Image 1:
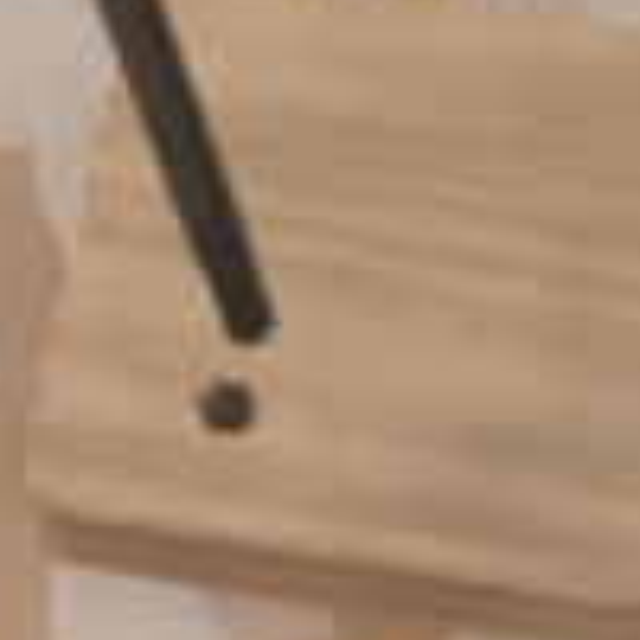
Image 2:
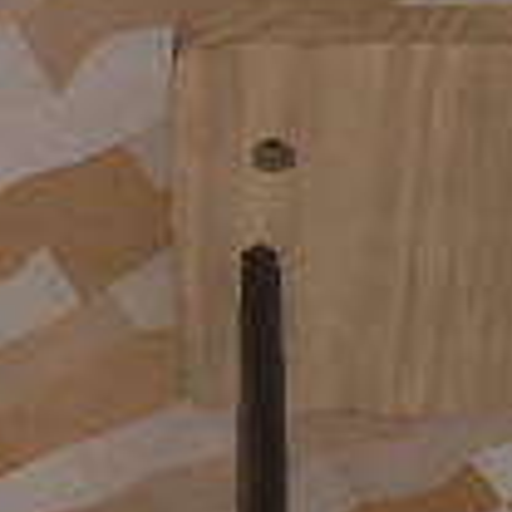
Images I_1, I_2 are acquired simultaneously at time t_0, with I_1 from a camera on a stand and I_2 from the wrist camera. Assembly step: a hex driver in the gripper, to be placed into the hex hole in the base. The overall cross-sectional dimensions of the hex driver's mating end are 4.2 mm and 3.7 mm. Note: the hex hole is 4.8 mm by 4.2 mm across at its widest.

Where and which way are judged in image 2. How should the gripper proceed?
Swing the hex driver's tail end 11.6° farther from the camera, pivoting on its tip. Move the hex driver 1.2 mm right and 1.8 mm closer to the camera. Then guide it straight in.
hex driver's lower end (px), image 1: [250, 324]
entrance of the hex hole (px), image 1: [228, 407]
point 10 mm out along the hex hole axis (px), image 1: [228, 340]
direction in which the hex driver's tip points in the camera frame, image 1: [0.18, 0.50, 0.85]
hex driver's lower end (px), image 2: [260, 260]
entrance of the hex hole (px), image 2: [272, 158]
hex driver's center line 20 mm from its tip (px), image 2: [261, 357]
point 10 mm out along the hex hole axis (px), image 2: [272, 215]
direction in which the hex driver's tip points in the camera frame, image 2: [0.00, -0.53, 0.85]
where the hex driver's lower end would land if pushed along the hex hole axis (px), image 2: [261, 172]
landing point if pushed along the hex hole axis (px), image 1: [250, 426]

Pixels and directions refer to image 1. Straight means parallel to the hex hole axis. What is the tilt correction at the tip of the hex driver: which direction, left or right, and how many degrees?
Left, 11.3°

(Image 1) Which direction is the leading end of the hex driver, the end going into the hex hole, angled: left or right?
right

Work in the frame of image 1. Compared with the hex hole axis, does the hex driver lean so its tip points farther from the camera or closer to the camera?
closer

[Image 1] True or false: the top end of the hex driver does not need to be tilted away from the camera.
True
